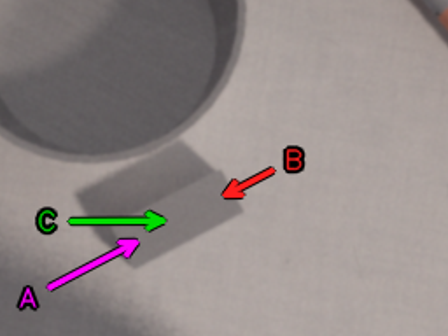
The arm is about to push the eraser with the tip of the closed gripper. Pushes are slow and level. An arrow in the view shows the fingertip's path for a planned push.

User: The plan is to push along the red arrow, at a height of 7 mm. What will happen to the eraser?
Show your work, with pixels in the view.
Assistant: The push goes from [272, 170] to [225, 194].
In the view, it goes mostly left.
The center of mass is at [177, 220].
The push's line passes through the center of mass.
Pushing left, through the center of mass, slides it with almost no turn.
Answer: It slides along with almost no turn.
